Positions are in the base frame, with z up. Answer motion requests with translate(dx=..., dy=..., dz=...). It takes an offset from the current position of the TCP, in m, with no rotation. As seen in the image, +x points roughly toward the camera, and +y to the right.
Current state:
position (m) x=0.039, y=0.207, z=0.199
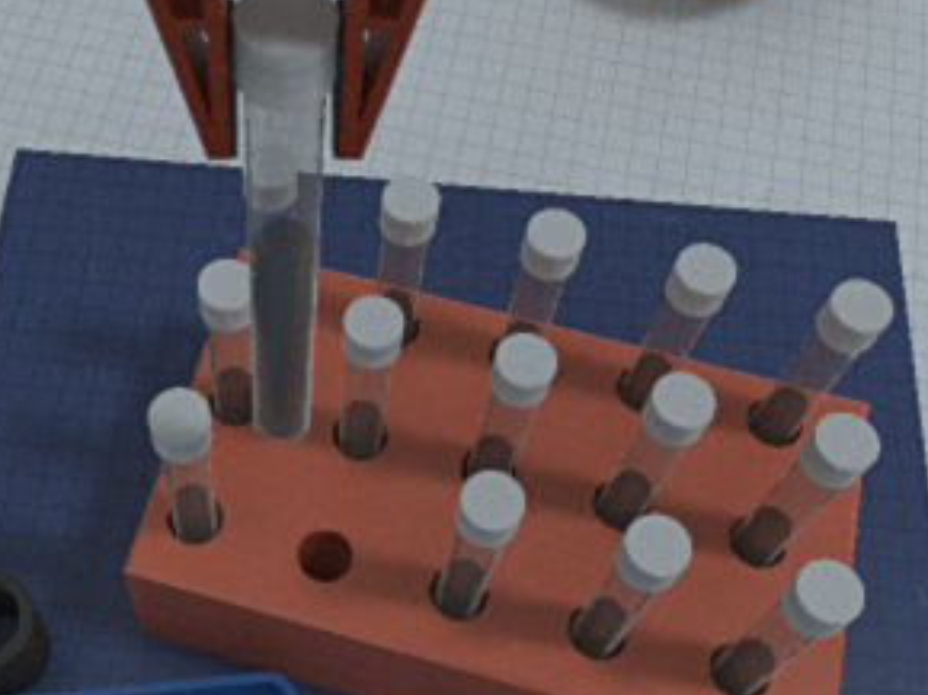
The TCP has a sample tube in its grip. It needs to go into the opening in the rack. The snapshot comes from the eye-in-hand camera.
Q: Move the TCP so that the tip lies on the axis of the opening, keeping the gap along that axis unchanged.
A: translate(dx=-0.002, dy=0.011, dz=0.000)

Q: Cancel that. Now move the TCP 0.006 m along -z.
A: translate(dx=0.000, dy=0.000, dz=-0.006)
